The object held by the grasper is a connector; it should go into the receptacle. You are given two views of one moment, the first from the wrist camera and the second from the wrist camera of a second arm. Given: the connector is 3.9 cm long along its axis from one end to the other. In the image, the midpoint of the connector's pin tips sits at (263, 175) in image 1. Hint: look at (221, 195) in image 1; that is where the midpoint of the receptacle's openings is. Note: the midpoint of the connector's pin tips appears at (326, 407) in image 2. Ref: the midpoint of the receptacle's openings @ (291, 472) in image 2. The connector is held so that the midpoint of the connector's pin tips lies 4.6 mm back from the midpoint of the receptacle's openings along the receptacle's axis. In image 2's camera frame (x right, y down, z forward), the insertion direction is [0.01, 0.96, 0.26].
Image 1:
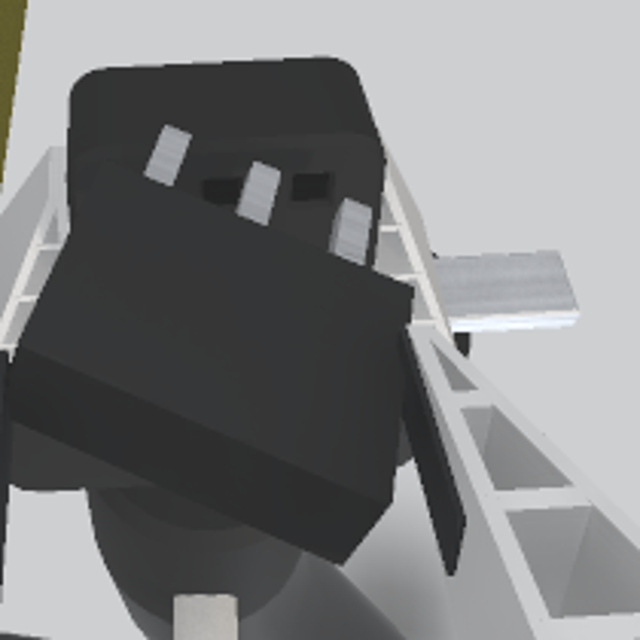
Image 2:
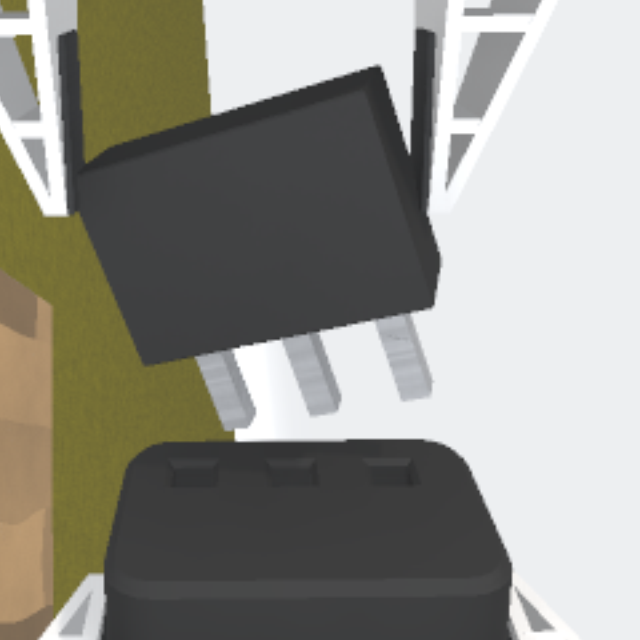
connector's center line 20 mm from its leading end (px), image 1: (227, 301)
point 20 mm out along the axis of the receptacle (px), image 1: (239, 319)
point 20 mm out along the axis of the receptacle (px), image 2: (292, 316)
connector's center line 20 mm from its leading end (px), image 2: (274, 267)
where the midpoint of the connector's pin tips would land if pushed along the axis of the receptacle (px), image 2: (325, 440)
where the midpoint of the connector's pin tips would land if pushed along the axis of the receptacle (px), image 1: (258, 150)
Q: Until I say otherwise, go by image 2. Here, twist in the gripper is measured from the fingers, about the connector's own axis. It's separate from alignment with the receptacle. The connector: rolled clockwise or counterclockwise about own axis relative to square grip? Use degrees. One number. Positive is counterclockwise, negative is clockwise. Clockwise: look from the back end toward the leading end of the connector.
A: -16.3
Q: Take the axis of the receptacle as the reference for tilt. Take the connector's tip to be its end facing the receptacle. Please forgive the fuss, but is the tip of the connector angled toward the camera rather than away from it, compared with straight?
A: No
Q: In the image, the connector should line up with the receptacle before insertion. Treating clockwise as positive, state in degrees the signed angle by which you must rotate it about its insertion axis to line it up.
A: -16.4°
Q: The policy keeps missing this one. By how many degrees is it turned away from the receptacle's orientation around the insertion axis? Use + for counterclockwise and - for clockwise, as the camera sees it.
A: -16.4°
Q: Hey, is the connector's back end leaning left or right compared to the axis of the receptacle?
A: left
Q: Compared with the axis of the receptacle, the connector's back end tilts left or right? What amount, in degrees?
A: 19.1° left
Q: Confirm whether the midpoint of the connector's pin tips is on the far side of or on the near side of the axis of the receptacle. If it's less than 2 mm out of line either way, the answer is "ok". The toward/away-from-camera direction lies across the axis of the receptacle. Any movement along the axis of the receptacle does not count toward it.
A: far side
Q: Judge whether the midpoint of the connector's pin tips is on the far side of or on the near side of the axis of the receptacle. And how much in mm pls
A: 8.0 mm to the far side
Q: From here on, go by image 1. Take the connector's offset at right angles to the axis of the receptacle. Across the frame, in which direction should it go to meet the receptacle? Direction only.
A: left
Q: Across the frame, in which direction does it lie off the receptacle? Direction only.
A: right
